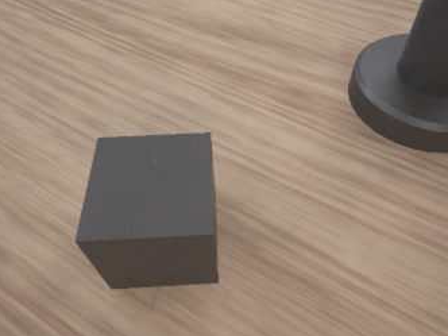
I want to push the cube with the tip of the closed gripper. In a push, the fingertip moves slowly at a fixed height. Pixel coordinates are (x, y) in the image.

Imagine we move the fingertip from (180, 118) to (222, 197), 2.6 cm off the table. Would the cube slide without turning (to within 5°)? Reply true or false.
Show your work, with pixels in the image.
In the image, it goes mostly down.
The center of mass is at (159, 212).
The push's line passes right of the center of mass.
Pushing down, right of the center of mass, turns it clockwise.
Answer: false
